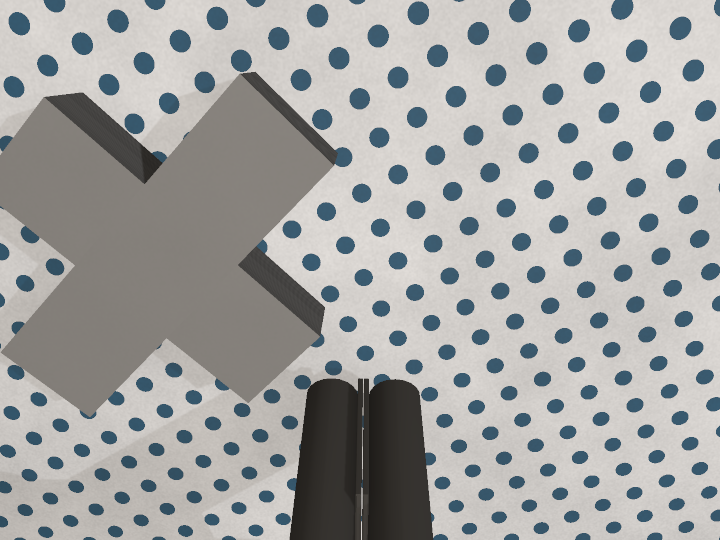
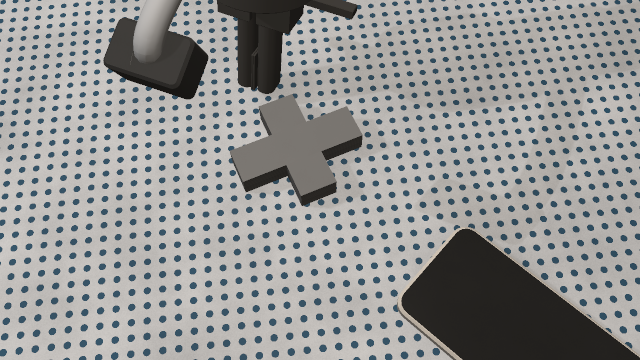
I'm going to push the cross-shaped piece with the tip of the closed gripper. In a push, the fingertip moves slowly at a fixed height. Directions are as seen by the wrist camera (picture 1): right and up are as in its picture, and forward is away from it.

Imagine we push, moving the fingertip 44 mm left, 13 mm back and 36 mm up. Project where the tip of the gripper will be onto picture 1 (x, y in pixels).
[171, 263]

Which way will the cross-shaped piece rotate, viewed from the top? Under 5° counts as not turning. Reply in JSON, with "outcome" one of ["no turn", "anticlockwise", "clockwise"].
{"outcome": "no turn"}
